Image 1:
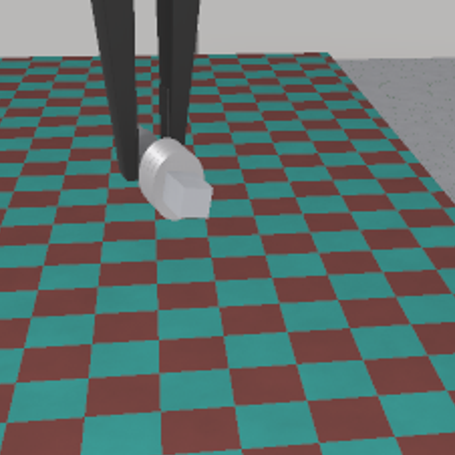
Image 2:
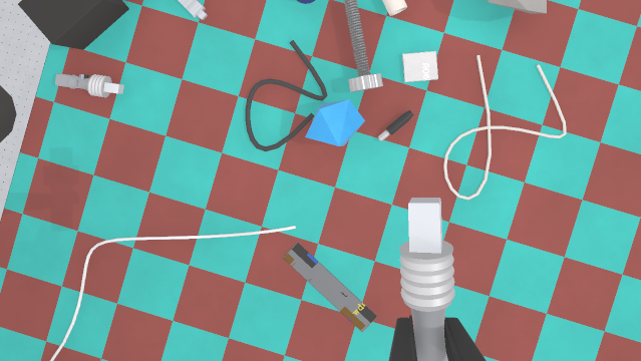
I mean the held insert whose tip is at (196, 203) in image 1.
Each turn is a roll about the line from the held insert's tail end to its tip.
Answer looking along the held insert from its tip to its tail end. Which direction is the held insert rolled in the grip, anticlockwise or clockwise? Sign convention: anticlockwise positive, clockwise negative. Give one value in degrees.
-9
